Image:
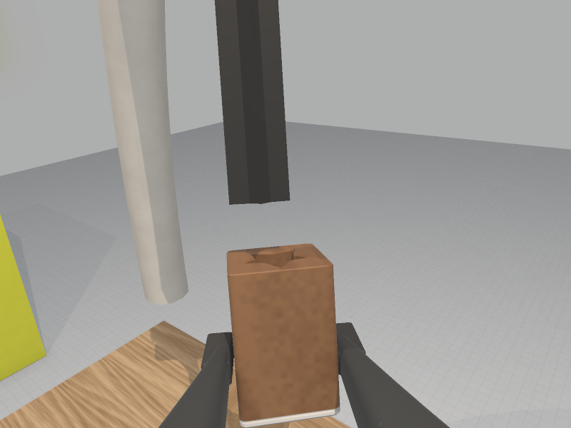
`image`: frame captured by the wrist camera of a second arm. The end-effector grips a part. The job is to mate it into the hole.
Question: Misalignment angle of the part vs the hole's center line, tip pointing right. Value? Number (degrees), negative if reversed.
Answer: 0
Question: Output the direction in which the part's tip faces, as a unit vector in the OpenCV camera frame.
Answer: [0.06, 0.99, 0.09]
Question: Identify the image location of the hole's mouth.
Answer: [275, 256]
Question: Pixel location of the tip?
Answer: [259, 202]
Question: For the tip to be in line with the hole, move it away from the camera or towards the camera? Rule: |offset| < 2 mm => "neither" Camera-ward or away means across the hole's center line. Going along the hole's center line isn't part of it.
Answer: neither
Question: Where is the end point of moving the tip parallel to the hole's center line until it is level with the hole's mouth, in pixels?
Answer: [263, 258]
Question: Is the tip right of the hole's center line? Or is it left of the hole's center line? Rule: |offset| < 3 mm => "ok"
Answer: left
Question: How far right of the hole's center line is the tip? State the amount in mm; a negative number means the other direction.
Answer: -4.2
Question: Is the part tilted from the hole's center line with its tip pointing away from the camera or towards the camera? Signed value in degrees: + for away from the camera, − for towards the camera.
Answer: -3
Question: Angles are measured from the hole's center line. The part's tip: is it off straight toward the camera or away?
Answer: Toward, by 3°.
